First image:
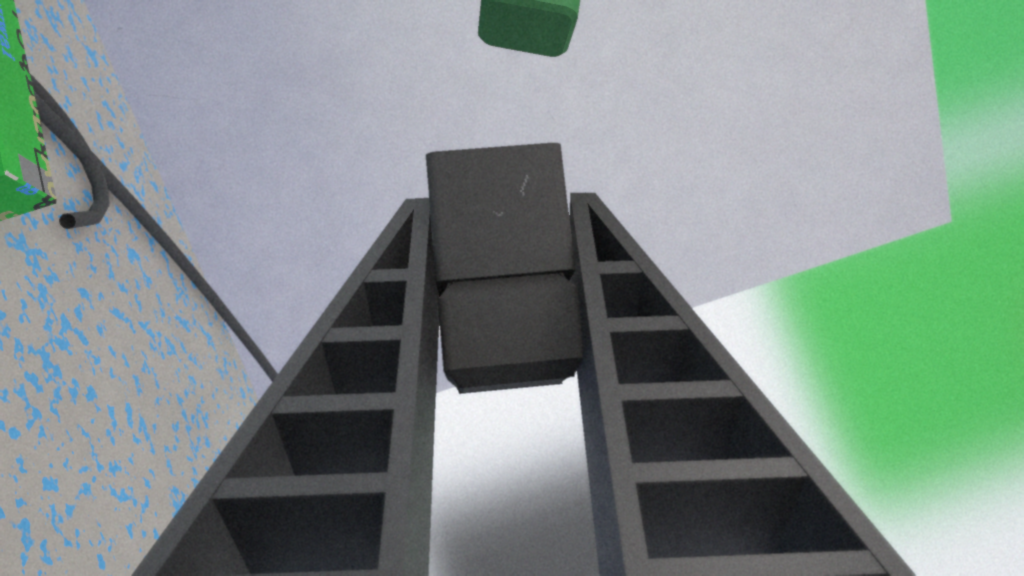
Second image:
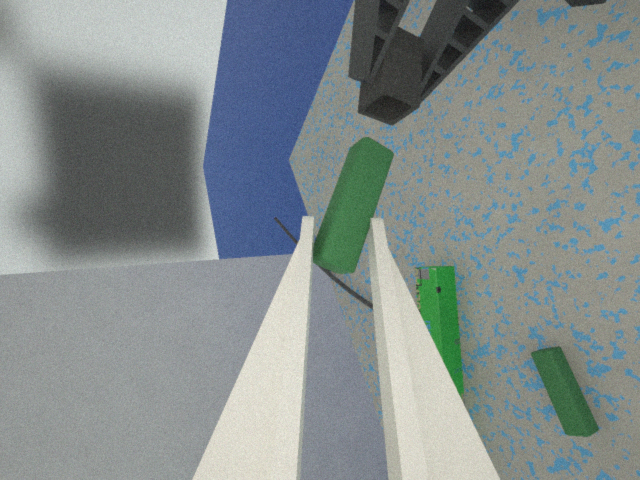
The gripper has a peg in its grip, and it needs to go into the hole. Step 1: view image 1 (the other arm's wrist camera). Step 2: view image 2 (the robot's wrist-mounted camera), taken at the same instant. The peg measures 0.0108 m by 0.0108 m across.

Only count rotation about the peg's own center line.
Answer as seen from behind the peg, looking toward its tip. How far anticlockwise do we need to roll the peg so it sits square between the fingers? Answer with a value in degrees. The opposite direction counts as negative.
24
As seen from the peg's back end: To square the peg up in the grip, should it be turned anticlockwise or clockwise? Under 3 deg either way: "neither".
Anticlockwise
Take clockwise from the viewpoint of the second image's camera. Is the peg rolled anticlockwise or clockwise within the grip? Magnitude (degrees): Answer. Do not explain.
24 deg clockwise
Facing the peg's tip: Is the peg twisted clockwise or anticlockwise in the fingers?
Anticlockwise
